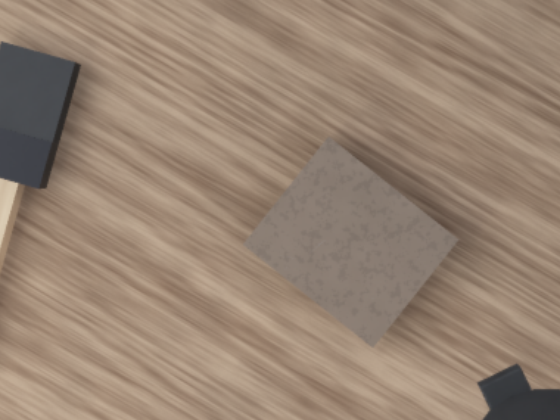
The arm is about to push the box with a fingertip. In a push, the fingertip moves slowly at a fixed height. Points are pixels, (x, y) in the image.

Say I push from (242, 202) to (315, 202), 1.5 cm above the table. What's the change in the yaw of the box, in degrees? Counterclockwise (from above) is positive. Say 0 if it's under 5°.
-16
